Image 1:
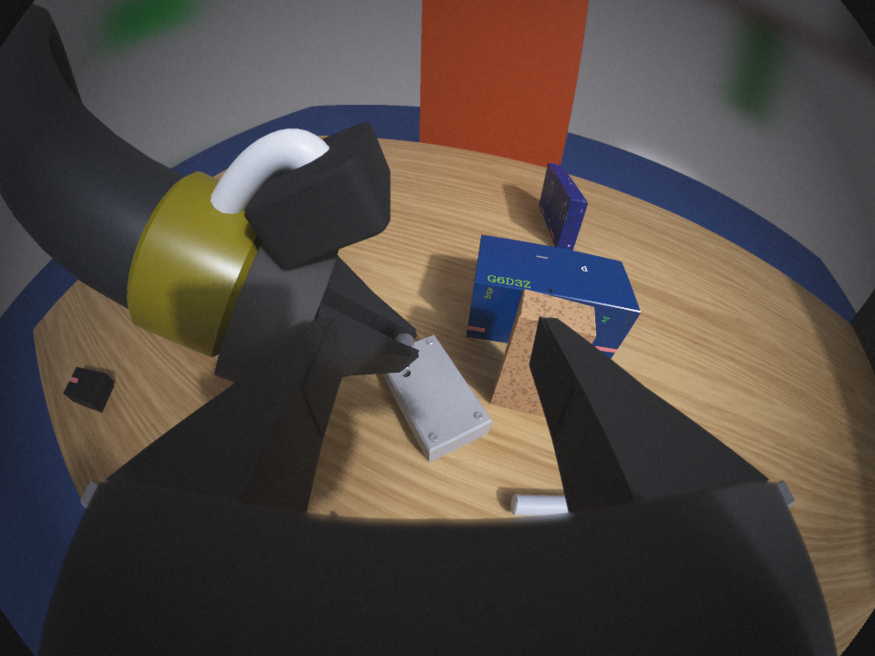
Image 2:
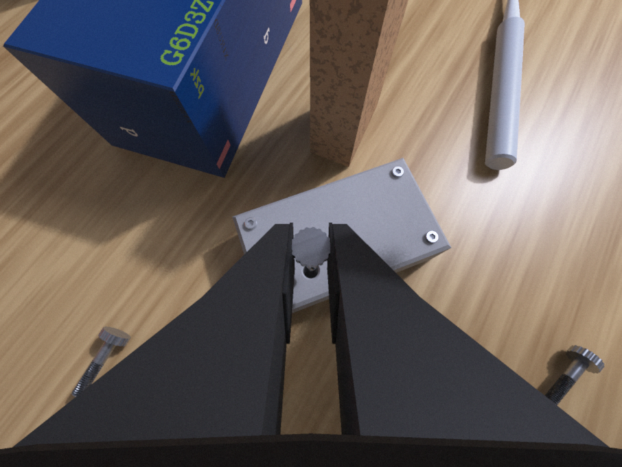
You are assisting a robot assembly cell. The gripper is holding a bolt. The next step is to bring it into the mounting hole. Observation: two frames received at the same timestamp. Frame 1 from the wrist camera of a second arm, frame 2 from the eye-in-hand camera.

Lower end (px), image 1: [406, 365]
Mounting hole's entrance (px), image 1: [405, 372]
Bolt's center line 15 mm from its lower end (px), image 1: [404, 348]
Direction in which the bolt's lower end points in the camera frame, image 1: [-0.03, 0.66, 0.75]
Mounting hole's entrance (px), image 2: [310, 270]
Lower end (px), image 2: [311, 264]
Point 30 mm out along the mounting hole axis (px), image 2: [310, 246]
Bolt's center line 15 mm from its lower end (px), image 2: [311, 252]
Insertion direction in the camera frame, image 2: [0.00, 0.30, 0.95]
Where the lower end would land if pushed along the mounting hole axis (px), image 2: [311, 268]
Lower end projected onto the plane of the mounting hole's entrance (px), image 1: [406, 372]

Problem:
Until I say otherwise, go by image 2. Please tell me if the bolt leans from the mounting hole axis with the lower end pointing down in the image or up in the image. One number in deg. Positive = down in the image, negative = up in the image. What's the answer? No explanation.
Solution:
0

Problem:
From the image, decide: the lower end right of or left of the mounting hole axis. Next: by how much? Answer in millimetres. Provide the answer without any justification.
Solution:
0.1 mm right
